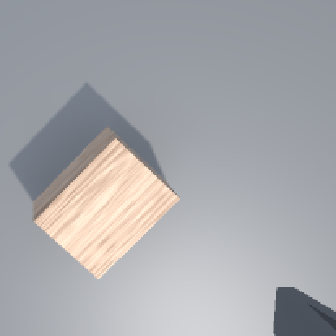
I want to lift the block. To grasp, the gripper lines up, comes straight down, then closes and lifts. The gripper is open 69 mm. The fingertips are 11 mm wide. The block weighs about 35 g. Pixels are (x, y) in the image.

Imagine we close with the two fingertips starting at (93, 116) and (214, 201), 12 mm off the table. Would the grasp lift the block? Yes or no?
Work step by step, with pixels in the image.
Way in: clear.
The fingers overlap it by 17 mm from their tips.
They meet a corner or a slope.
That's too steep for friction to hold.
Answer: No
